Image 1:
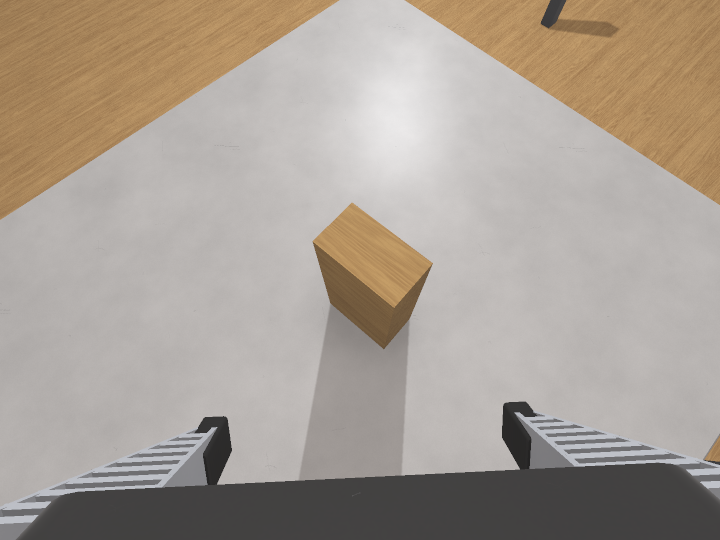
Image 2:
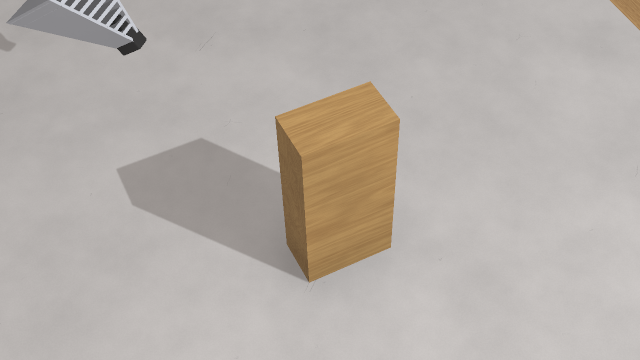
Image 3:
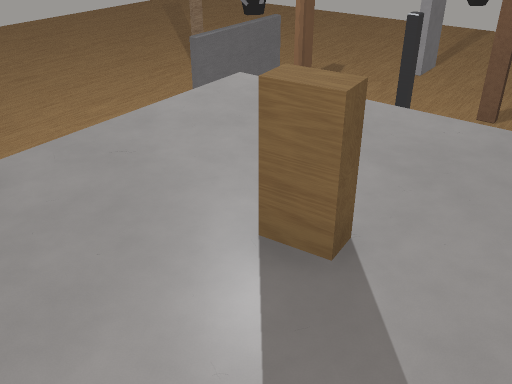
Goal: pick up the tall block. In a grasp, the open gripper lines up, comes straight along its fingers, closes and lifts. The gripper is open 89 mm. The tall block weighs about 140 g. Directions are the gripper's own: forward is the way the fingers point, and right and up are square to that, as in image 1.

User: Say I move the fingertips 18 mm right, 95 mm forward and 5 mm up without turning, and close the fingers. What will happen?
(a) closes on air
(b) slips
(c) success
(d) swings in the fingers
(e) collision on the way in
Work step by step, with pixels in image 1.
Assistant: Open fingertips: (314, 316) and (471, 309)
Their height above the table: 104 mm
Way in: clear.
The fingers overlap it by 9 mm from their tips.
They meet a corner or a slope.
That's too steep for friction to hold.
Answer: b

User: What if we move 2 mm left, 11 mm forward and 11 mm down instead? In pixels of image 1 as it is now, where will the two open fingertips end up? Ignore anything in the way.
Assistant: (239, 439) and (484, 427)

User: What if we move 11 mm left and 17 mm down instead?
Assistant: (203, 480) and (467, 467)
